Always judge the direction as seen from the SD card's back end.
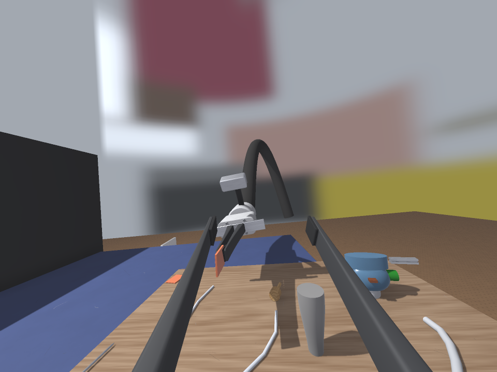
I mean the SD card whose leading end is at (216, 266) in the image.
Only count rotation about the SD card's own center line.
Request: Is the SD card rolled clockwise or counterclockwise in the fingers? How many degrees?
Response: counterclockwise, 7.4 degrees
